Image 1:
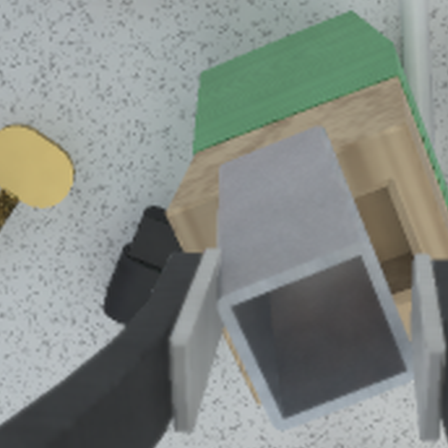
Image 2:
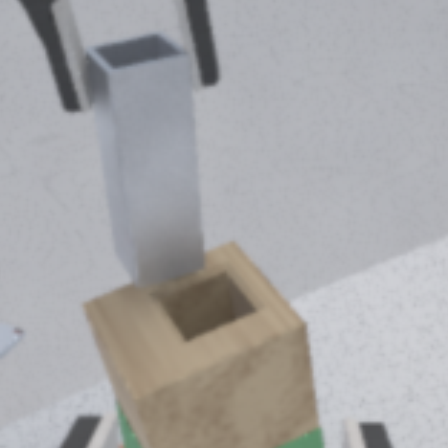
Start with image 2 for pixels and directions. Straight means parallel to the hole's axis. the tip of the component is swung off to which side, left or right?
left
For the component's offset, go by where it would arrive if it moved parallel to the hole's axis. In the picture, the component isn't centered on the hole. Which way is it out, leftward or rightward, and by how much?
Leftward, 9.3 mm
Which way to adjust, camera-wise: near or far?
Near.
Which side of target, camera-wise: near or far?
Far.
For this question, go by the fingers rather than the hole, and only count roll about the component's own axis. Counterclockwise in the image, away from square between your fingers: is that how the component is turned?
Yes
